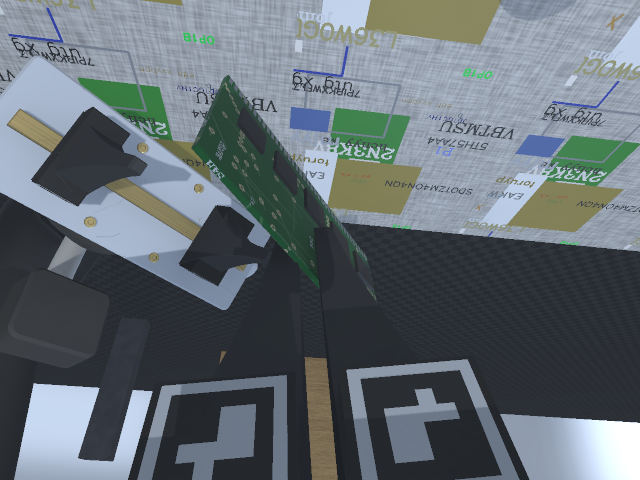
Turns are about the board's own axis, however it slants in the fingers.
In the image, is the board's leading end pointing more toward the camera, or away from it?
away
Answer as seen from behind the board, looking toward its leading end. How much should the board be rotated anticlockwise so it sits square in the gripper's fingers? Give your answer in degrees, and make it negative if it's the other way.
-30
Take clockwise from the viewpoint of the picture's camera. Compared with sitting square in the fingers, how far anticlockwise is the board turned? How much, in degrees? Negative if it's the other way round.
30
